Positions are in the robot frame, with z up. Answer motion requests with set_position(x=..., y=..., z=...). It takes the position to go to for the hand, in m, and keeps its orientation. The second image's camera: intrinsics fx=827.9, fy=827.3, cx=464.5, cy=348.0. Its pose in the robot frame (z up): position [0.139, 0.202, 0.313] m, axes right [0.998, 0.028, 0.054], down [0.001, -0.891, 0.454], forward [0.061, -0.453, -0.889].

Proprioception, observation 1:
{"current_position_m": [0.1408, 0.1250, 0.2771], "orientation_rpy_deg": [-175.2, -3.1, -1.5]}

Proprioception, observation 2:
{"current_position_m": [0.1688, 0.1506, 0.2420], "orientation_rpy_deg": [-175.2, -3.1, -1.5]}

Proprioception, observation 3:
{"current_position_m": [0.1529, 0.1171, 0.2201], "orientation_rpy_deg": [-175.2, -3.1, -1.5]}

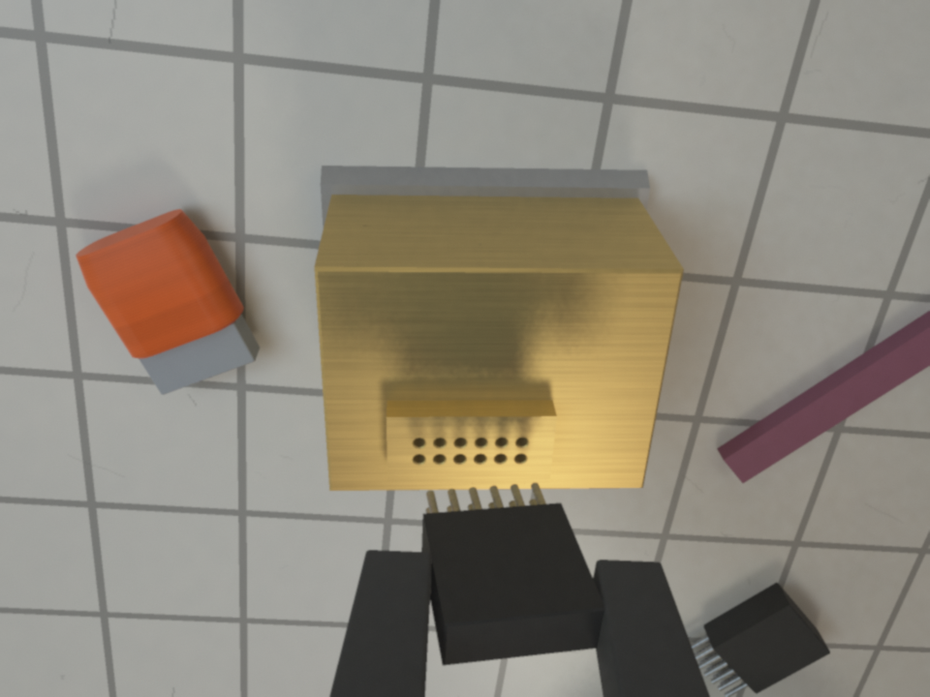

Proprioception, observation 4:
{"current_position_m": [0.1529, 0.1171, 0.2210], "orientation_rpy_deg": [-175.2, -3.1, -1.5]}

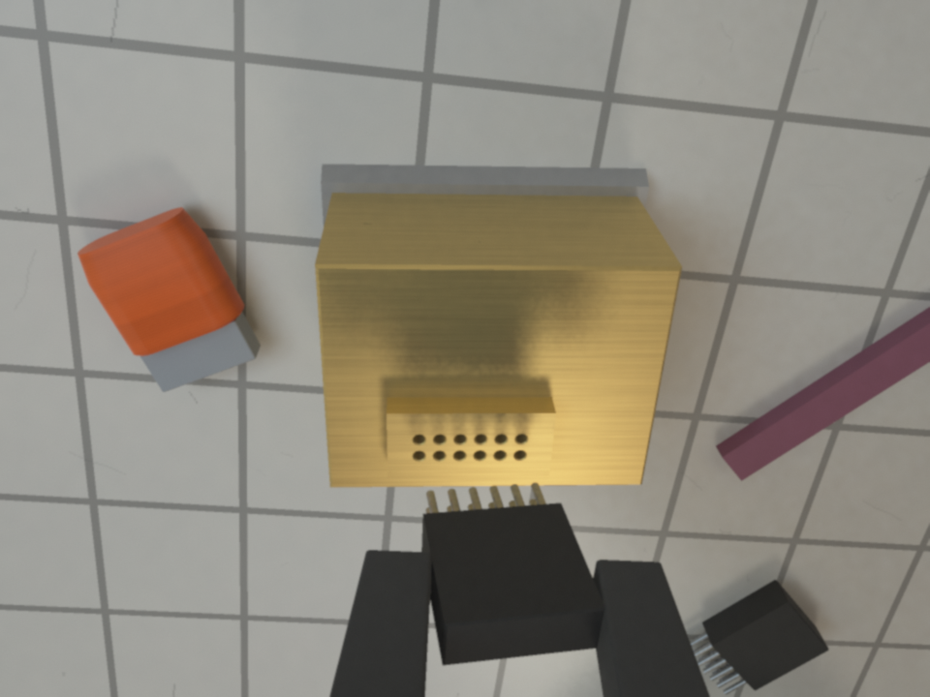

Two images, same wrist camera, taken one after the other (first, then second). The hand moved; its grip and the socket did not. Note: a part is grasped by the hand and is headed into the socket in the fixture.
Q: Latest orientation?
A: [-175.2, -3.1, -1.5]
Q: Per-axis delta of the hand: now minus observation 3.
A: [0.0000, 0.0000, 0.0009]
